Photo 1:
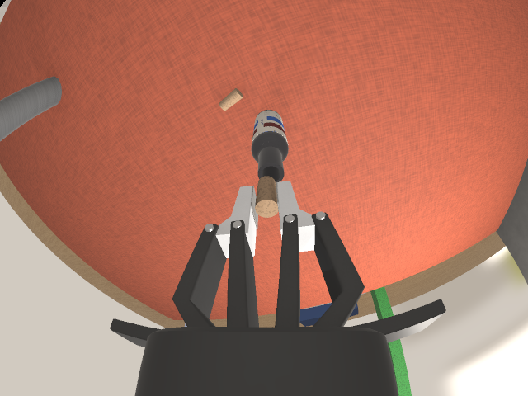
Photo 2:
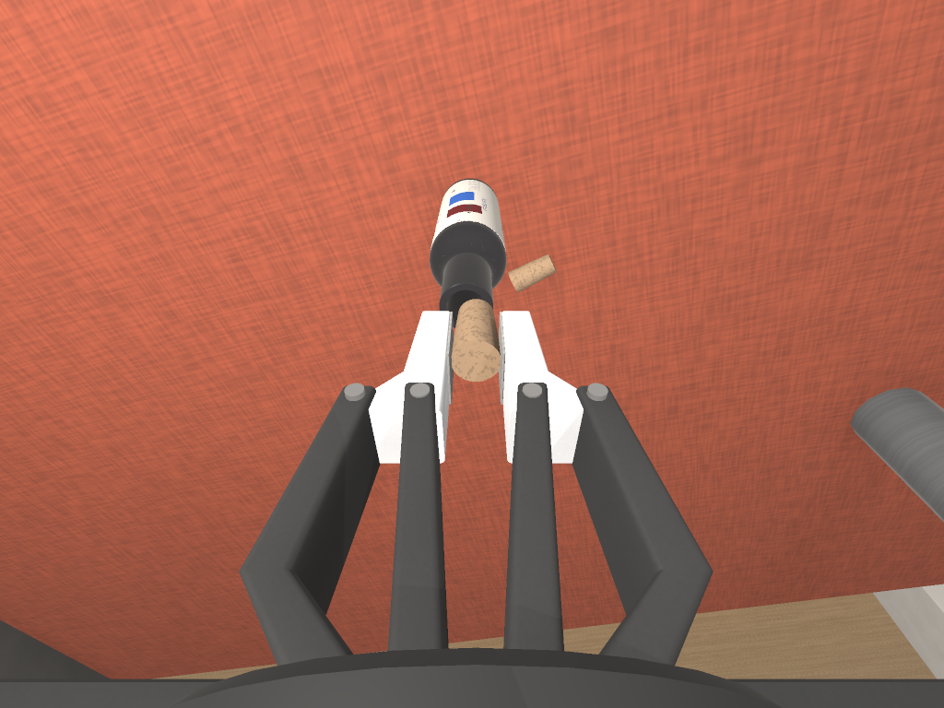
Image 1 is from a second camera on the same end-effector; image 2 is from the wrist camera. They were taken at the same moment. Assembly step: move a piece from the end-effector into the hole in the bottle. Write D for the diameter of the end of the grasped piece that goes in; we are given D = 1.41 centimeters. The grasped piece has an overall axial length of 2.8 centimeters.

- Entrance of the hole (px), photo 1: [271, 174]
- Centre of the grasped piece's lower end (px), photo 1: [266, 183]
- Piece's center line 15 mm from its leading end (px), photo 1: [266, 196]
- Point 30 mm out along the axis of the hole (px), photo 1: [272, 199]
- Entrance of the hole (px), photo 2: [466, 307]
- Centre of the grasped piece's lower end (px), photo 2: [476, 315]
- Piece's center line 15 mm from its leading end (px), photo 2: [476, 338]
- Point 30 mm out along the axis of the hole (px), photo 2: [464, 354]
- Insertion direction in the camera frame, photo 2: [0.00, -0.56, 0.83]
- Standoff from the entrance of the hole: 8.2 mm
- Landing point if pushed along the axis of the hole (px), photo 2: [476, 303]
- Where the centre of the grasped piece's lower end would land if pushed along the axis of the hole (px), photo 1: [266, 177]

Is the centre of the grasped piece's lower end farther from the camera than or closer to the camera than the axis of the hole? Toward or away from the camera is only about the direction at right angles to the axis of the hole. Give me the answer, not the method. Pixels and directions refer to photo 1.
Farther

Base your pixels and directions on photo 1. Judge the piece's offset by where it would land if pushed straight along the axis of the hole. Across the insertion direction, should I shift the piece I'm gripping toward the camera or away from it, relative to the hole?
I should shift it toward the camera.

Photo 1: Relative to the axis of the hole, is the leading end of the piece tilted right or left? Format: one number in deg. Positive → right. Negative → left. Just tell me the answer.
0

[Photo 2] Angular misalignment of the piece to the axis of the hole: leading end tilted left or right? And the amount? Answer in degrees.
0 degrees
